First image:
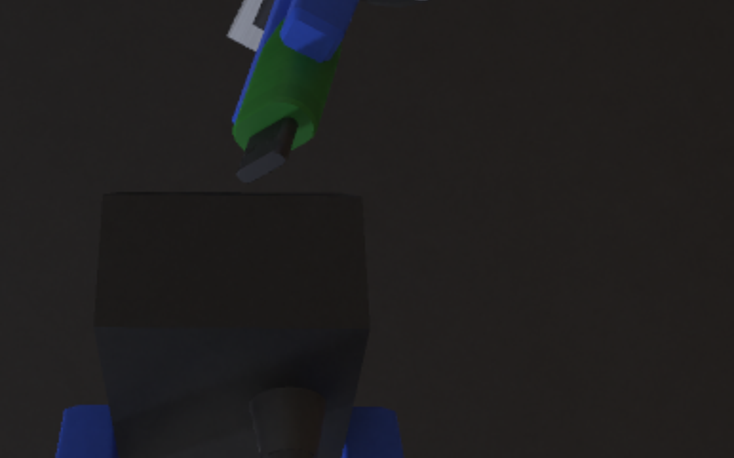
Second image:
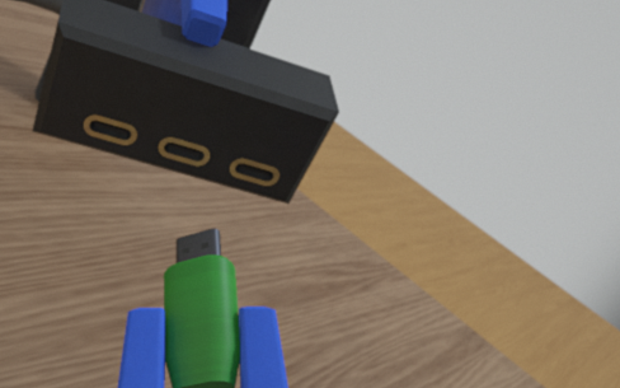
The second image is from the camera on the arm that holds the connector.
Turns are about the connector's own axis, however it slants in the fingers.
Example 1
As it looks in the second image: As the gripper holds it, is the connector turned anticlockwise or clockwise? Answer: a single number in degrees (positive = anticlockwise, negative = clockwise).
23

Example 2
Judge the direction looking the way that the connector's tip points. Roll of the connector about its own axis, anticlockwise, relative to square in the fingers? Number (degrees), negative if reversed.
23

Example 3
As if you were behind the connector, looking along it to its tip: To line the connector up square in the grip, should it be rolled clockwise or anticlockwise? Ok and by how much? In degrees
23 degrees clockwise

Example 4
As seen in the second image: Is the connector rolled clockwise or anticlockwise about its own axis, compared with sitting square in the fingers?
anticlockwise

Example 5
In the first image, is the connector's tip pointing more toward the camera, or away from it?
toward
